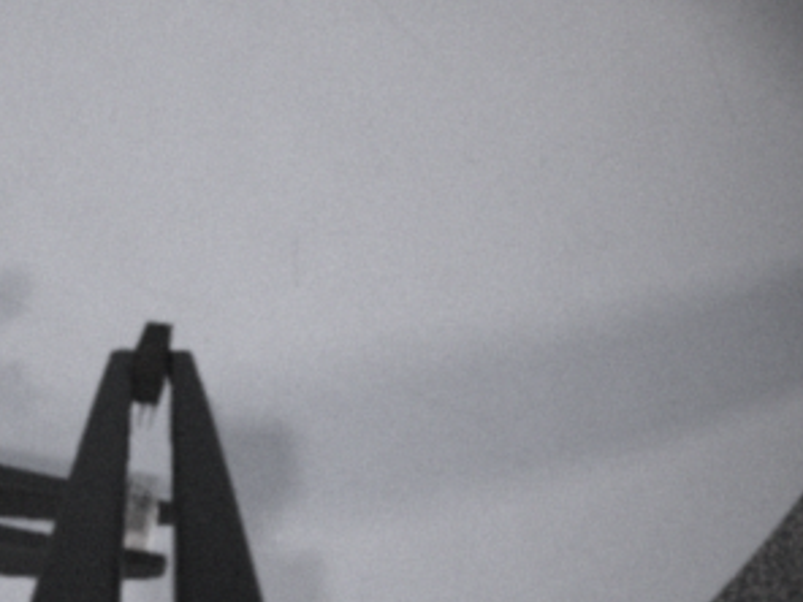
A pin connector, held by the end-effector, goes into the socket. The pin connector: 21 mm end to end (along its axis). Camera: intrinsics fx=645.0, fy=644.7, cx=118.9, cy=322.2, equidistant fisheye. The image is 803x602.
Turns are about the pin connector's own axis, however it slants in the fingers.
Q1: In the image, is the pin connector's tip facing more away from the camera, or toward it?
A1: away
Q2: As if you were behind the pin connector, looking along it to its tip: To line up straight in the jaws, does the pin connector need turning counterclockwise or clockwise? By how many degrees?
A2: 10° counterclockwise
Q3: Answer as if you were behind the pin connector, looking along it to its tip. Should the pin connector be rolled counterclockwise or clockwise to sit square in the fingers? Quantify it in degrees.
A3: 10° counterclockwise
